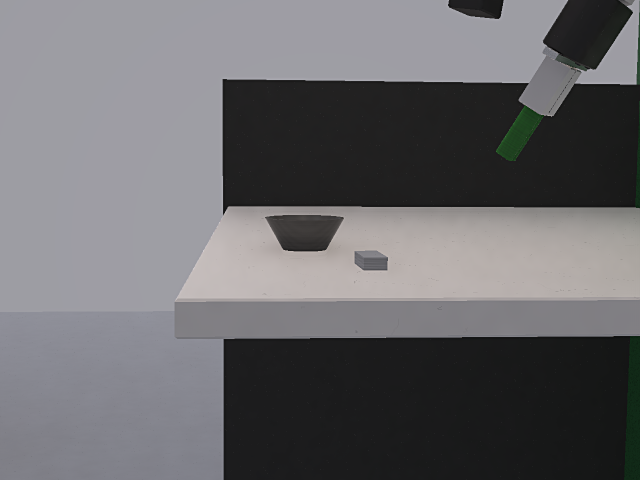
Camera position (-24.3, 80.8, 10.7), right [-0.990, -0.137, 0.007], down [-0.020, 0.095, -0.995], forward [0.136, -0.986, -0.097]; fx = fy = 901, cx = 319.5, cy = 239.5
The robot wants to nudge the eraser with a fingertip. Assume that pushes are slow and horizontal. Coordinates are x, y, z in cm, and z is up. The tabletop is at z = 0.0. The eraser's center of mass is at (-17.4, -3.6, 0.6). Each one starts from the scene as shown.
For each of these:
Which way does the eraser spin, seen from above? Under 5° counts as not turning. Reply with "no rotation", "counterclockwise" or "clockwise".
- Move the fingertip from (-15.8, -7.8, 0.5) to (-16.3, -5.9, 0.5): no rotation
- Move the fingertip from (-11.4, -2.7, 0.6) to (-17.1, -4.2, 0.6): clockwise
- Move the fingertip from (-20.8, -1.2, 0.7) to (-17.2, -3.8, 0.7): clockwise
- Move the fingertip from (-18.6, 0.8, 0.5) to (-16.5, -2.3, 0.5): clockwise
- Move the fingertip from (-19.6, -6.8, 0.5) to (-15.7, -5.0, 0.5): counterclockwise
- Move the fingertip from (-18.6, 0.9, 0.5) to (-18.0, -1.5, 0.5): no rotation
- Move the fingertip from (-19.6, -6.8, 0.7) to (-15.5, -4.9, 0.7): counterclockwise
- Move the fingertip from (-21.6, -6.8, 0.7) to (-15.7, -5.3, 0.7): counterclockwise
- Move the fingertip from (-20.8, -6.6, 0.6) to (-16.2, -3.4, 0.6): counterclockwise
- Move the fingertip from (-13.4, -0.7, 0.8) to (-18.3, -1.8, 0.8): counterclockwise
